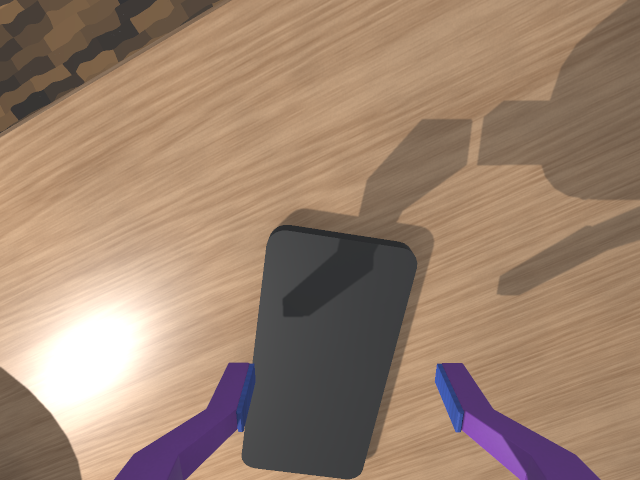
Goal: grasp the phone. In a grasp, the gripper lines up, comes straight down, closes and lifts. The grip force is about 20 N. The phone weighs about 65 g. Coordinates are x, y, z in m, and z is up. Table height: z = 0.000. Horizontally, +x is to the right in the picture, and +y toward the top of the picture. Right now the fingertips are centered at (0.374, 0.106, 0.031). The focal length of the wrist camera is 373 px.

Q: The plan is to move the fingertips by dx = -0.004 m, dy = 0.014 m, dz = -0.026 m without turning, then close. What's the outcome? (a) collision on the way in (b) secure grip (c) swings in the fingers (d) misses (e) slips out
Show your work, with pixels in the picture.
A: Open fingertips: (254, 312) and (414, 312)
Their height above the table: 0.005 m
Way in: clear.
The fingers overlap it by 0.003 m from their tips.
Width at the pads: 0.069 m
Once gripped, the pads press on it about 10° from head-on.
Weight: about 65 g
Center of mass: (320, 365), 0.032 m horizontally from the middle of where it's gripped
The pads can hold that.
Answer: b

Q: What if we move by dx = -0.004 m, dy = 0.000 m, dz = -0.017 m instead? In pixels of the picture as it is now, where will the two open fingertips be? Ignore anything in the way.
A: (253, 347) and (416, 348)
